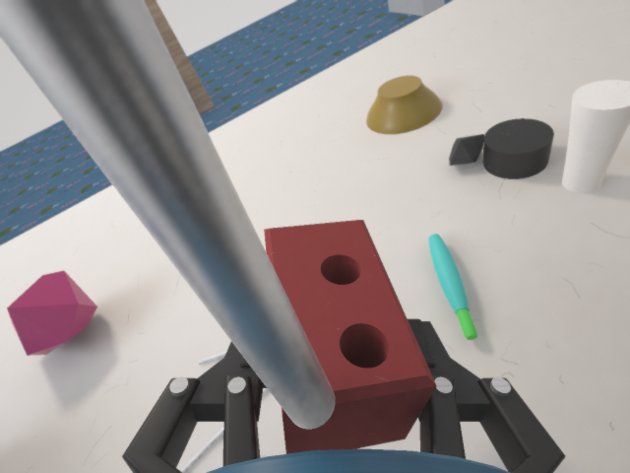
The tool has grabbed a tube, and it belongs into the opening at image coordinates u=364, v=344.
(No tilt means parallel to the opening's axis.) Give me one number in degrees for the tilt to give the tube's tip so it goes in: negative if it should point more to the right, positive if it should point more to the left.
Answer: +15.6°
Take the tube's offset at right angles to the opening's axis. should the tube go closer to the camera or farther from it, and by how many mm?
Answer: farther from the camera, 18.2 mm
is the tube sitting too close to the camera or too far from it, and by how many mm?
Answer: too close to the camera, 18.2 mm
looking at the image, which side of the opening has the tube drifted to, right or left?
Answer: left
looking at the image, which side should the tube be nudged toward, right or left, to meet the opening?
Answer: right
